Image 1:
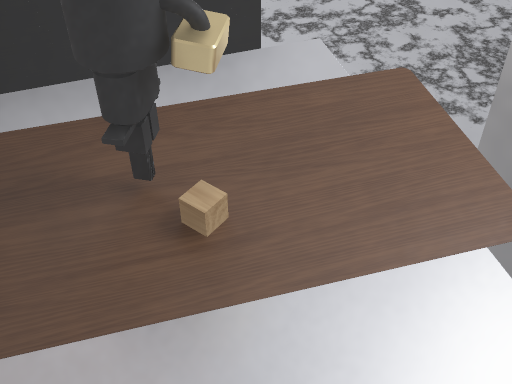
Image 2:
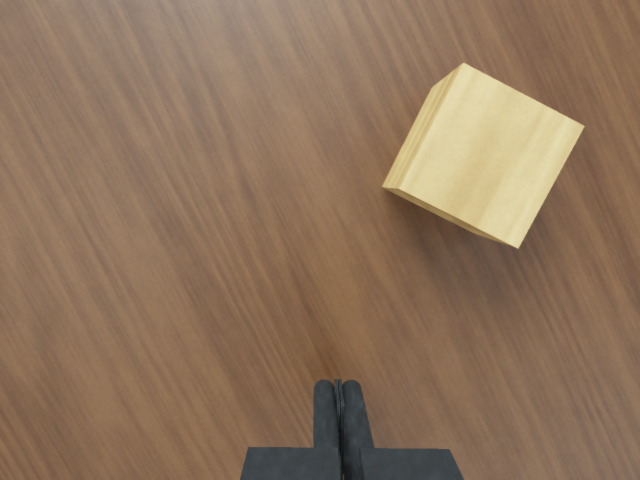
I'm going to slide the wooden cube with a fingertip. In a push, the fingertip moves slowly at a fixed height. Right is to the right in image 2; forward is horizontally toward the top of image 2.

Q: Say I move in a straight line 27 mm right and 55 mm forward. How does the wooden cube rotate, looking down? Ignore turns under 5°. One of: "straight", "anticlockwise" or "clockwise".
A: straight

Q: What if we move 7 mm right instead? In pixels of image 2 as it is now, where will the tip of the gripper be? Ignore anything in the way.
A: (366, 413)
